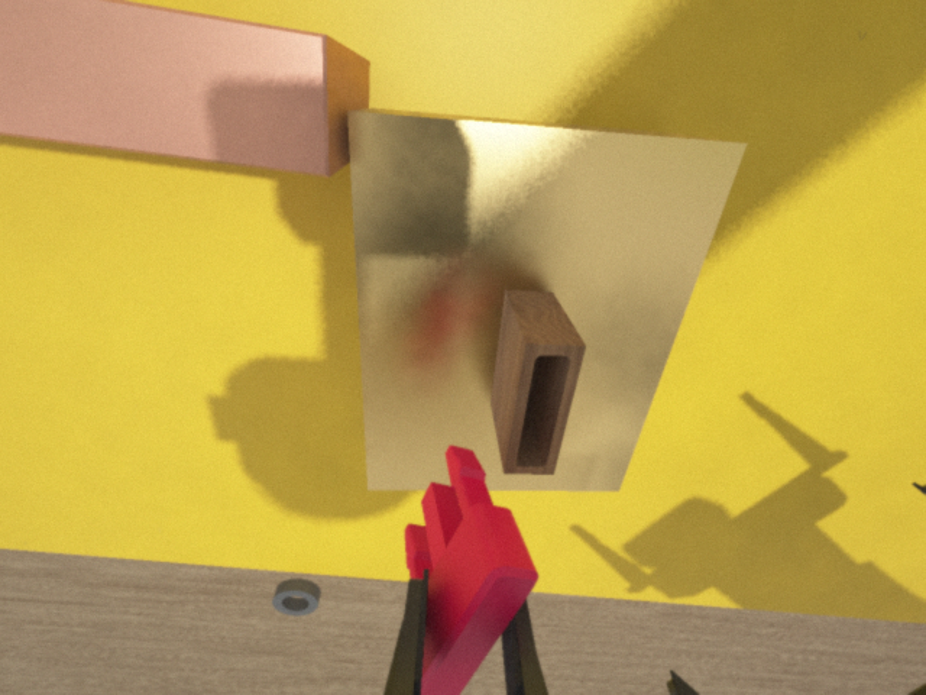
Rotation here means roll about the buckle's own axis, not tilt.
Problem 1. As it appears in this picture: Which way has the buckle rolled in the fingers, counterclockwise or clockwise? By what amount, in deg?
22° clockwise
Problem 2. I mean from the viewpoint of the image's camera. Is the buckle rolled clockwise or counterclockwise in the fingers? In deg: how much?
22° clockwise
